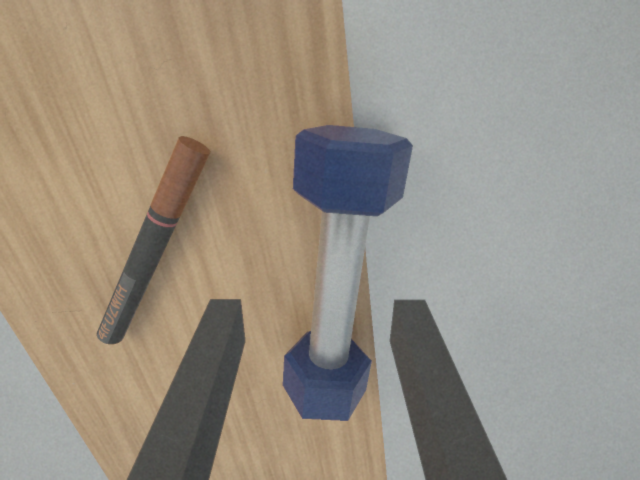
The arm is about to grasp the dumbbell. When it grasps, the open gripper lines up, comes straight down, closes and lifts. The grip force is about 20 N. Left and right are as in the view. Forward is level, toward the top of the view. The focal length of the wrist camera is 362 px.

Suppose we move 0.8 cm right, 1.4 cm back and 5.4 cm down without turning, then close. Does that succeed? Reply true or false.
true
